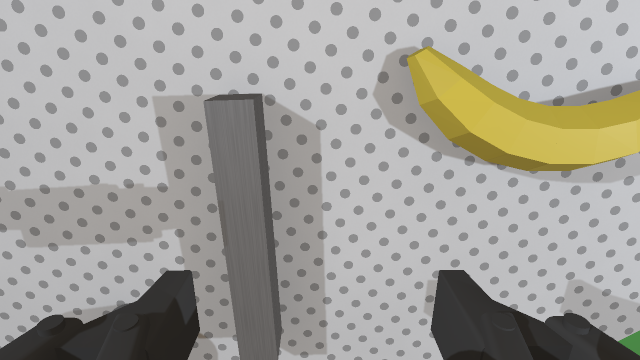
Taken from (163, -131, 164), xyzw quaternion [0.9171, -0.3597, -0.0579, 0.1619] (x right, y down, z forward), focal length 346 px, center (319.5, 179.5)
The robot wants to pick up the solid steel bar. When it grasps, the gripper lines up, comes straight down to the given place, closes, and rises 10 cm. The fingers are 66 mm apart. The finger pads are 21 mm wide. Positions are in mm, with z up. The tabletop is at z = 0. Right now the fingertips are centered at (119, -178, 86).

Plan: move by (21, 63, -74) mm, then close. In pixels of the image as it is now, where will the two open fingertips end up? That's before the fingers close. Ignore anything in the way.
(172, 64) and (330, 64)

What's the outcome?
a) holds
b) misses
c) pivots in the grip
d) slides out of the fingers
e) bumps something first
b
